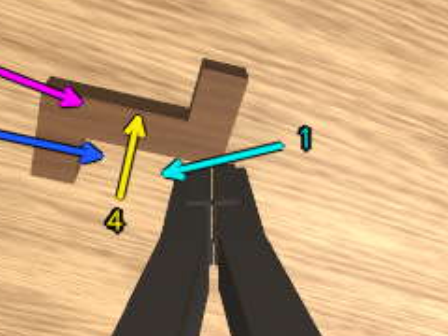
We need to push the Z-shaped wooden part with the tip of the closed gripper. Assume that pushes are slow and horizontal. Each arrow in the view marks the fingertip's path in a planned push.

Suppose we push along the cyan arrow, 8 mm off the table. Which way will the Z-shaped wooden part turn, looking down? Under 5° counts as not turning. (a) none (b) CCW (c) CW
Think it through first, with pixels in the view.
The push goes from (280, 145) to (165, 173).
In the view, it goes mostly left.
The center of mass is at (136, 122).
The push's line passes below the center of mass.
Pushing left, below the center of mass, turns it clockwise.
Answer: c
